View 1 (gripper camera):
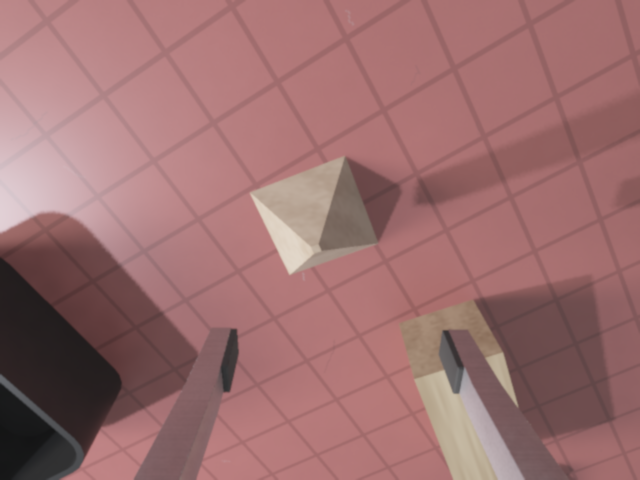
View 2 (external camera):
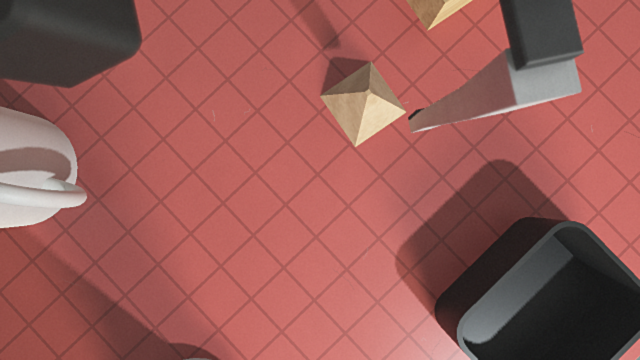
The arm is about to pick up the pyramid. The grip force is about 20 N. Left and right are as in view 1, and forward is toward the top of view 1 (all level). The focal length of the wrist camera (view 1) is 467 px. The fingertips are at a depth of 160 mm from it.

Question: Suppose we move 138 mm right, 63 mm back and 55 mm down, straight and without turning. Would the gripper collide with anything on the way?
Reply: Yes.

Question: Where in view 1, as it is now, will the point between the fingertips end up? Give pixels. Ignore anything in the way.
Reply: (602, 372)

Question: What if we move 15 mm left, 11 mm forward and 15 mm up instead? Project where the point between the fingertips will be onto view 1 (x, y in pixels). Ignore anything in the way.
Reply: (293, 341)

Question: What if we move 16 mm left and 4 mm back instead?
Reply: (293, 350)
